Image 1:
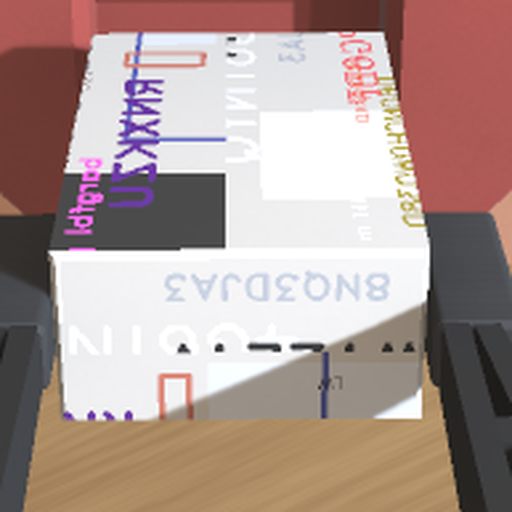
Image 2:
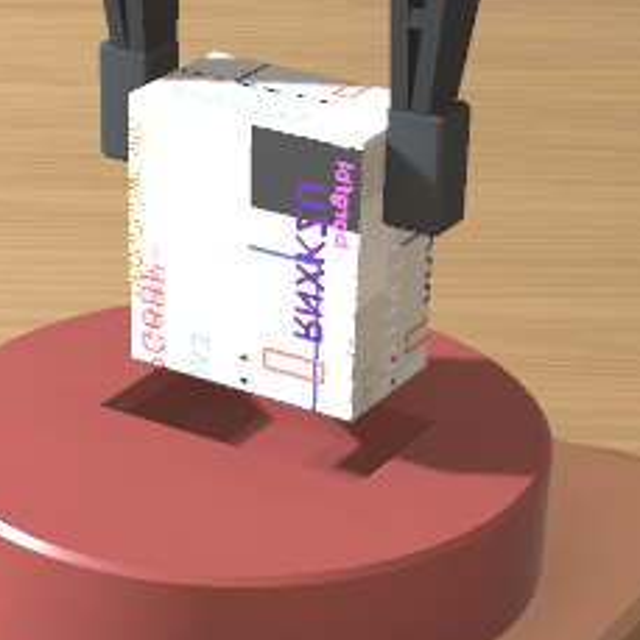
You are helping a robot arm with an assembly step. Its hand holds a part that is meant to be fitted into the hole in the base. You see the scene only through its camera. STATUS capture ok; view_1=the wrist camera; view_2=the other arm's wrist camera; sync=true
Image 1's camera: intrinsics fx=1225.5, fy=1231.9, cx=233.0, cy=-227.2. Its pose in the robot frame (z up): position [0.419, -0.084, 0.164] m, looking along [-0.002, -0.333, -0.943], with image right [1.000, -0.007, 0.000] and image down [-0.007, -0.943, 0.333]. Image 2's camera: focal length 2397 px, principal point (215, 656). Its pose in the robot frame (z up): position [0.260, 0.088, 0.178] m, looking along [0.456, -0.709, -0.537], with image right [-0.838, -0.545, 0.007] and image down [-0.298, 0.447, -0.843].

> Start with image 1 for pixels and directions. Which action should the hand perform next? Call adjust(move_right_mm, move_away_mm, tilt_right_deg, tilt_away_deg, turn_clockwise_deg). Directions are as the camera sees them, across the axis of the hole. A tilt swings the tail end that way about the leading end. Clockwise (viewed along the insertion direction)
adjust(0.0, 0.5, 0, 0, 0)
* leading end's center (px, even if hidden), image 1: (238, 102)
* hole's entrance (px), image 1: (238, 75)
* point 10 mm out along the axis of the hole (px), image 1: (238, 120)
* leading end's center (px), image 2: (278, 365)
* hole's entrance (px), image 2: (278, 406)
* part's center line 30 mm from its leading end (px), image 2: (282, 163)
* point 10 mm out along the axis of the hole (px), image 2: (280, 343)
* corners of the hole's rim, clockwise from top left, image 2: (118, 403), (209, 344), (439, 410), (355, 475)
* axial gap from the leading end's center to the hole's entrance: 7 mm
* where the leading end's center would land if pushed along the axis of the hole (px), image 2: (277, 408)
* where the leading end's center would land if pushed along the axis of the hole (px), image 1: (238, 72)
